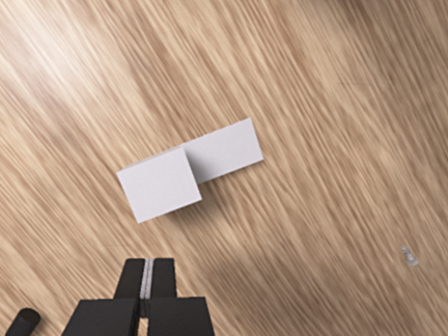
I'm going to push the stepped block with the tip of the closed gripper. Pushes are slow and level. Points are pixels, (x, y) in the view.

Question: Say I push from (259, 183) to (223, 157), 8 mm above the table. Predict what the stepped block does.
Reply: It slides, and turns counterclockwise by about 20° (seen from above).
